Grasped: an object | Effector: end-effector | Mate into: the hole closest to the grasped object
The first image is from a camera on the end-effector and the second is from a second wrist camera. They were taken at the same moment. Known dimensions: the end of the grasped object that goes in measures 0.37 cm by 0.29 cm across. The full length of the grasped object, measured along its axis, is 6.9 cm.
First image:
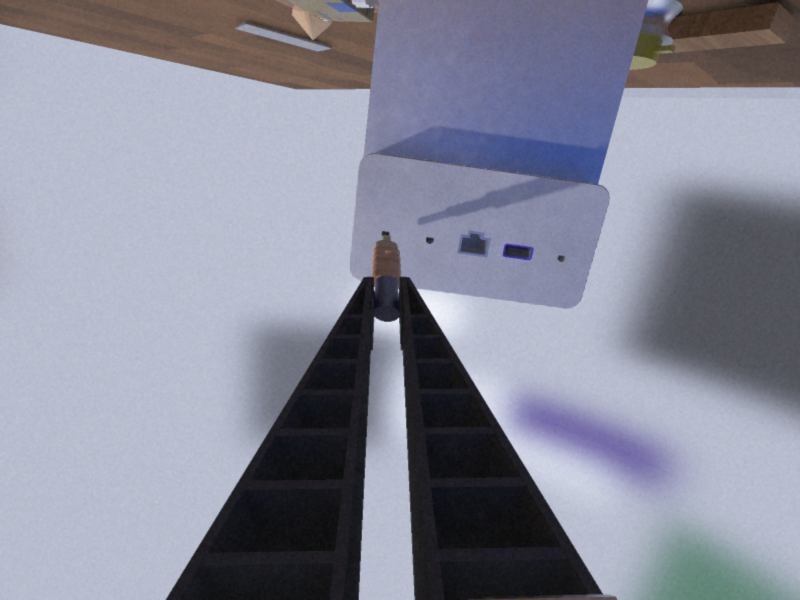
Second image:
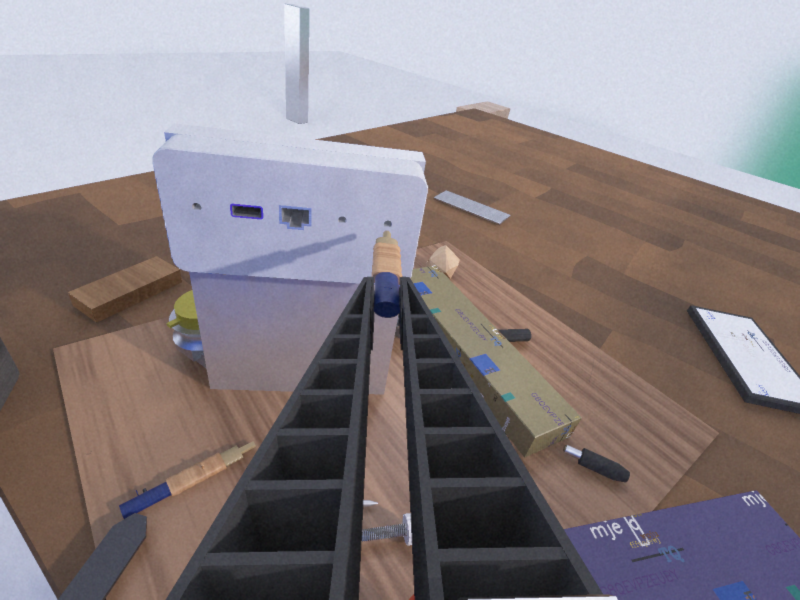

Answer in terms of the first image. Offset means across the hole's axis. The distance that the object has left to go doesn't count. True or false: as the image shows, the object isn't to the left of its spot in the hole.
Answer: True
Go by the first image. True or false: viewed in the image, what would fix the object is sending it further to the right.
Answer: False
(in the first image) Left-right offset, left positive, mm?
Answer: -1.0 mm
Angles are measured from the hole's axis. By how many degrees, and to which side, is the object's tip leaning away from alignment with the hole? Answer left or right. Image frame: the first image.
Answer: 3 degrees, left
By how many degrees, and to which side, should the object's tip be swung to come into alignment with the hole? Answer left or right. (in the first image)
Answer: 3 degrees, right
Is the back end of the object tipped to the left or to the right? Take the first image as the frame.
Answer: right
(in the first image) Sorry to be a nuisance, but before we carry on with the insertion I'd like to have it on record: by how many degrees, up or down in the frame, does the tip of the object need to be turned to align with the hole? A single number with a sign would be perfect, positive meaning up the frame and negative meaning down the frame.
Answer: -9°
